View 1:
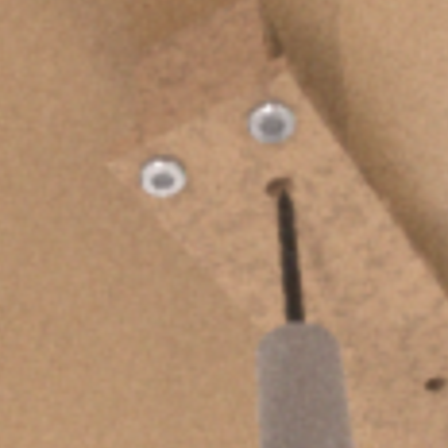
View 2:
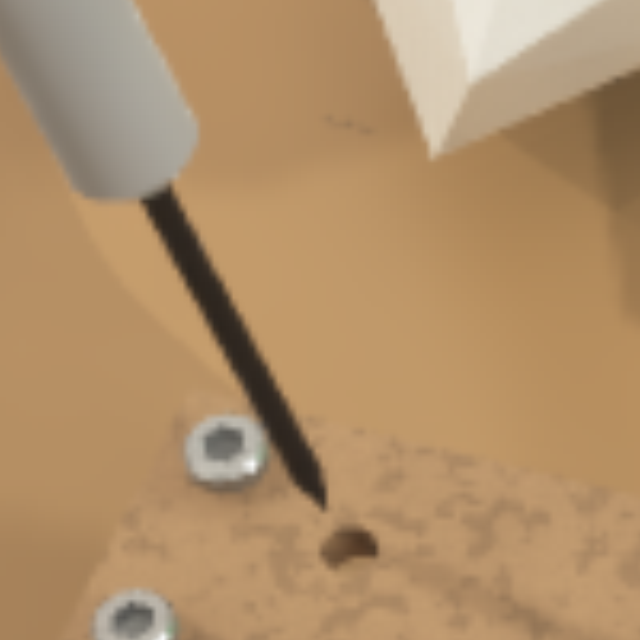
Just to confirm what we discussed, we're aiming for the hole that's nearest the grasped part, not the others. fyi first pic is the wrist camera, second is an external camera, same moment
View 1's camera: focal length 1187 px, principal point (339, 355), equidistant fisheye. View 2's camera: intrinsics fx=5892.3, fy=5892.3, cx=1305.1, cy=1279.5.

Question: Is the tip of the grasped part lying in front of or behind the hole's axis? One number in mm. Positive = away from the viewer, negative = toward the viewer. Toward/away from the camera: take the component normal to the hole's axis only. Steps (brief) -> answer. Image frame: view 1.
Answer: View 1: tip at (283, 190), hole at (280, 188)
View 2: tip at (325, 509), hole at (349, 550)
Let g be the gap along the axis, d the offset away from view 1's camera, and s the offset to the right in view 1
s ≈ 0.4 mm
In view 1 it looks 0.3 mm out along the axis: 0.69 g + 0.72 d = 0.3
In view 2 it looks 3.4 mm out along the axis: 0.62 g - 0.67 d + 0.4 s = 3.4
Solving: g = 2.8 mm, d = -2.3 mm
Answer: -2.3
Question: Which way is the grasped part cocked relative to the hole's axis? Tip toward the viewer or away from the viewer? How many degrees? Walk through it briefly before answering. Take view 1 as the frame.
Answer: If it were straight, the grasped part would be seen about 44° from end-on
It's seen about 31° from end-on
Its tail end leans 44 - 31 = 13° toward the viewer, so its tip points away from the viewer
Answer: Away, 13 deg
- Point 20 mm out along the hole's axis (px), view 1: (296, 295)
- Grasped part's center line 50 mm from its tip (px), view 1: (306, 439)
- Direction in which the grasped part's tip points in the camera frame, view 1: [-0.08, -0.62, 0.78]
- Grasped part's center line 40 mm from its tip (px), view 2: (111, 112)
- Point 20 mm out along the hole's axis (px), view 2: (296, 382)
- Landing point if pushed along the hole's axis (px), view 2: (333, 531)
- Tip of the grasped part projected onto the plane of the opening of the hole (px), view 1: (281, 176)
